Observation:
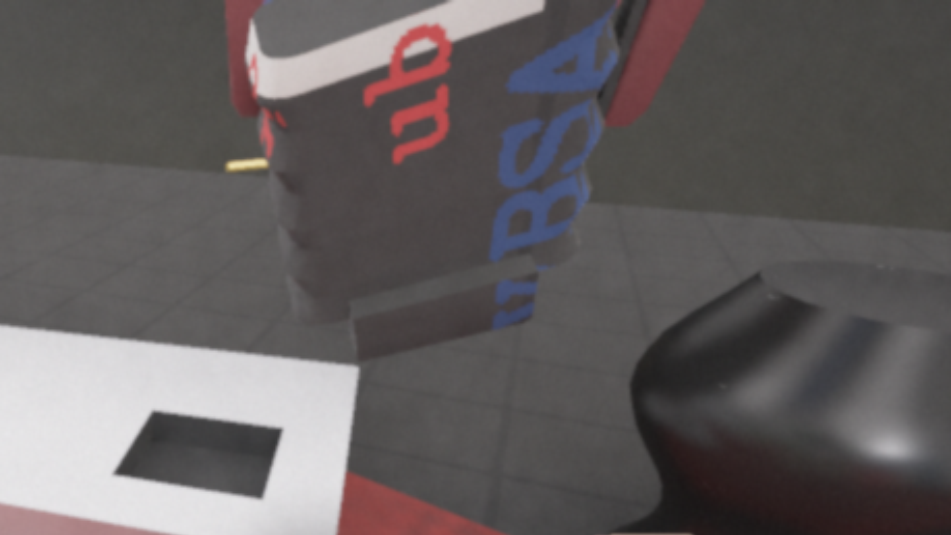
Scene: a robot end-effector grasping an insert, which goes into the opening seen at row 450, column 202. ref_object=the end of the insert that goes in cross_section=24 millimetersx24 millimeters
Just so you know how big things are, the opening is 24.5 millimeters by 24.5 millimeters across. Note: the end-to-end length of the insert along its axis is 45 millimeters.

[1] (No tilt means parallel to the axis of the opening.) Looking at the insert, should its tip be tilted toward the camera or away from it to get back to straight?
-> toward
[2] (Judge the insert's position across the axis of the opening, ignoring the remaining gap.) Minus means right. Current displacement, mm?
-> -31 mm
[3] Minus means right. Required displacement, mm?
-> 31 mm
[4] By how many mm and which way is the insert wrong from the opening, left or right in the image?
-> 31 mm right
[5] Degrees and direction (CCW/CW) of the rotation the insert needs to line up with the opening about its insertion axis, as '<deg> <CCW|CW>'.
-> 15 CW
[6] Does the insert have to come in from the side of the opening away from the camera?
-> Yes
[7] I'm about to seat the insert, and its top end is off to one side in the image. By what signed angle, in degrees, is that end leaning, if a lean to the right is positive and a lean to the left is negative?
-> -13°
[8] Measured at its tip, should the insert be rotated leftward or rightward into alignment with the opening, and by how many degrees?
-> Leftward, 13°
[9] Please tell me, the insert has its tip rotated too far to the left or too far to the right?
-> Too far to the right.
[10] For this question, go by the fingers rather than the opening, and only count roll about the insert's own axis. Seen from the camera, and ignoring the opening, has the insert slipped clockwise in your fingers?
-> No
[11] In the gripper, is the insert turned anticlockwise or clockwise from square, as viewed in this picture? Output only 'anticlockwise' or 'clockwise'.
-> anticlockwise
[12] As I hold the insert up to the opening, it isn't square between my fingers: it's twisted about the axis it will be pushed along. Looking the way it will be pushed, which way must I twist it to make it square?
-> Clockwise
